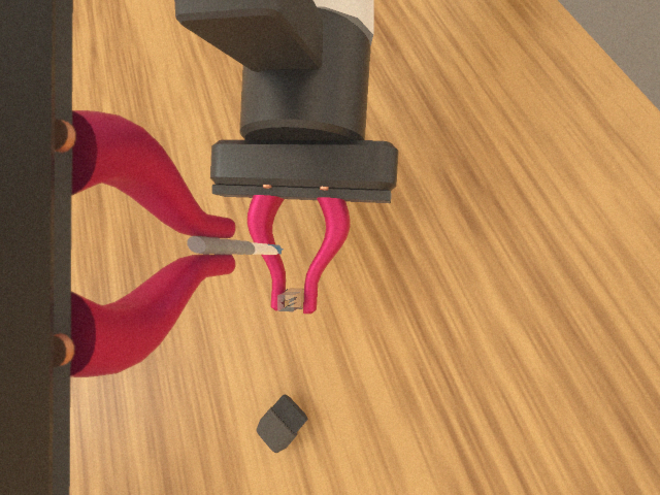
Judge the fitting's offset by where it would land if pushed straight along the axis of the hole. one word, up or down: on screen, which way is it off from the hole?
up

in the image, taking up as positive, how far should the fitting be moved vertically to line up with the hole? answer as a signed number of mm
-29 mm

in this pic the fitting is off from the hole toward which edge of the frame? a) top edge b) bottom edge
a

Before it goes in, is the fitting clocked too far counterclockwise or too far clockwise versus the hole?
clockwise

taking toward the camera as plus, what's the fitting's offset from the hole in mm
+9 mm

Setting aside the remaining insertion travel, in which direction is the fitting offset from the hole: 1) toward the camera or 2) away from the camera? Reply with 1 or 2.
1

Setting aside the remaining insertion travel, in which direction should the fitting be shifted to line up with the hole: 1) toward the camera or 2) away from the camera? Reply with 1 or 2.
2
